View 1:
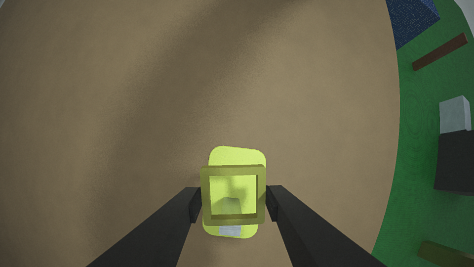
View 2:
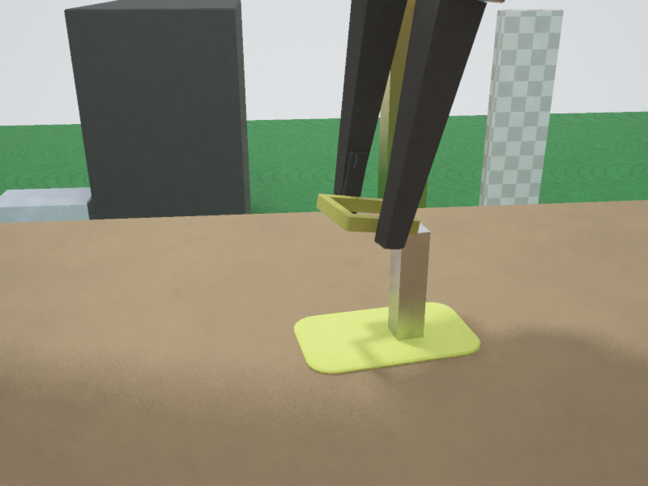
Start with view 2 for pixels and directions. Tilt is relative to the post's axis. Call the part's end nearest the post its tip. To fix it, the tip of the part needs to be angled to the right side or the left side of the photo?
It needs to be angled to the right side.

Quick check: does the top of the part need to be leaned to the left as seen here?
Yes.

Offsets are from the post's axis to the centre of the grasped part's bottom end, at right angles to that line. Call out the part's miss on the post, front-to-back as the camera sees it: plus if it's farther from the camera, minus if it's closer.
-7.4 mm

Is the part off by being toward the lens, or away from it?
Toward the lens, 7.4 mm.

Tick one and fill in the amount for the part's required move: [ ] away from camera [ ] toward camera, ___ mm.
Away from camera, 7.4 mm

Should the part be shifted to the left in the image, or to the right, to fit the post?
It should be shifted to the right.

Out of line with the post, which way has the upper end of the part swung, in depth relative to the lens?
Away from the lens
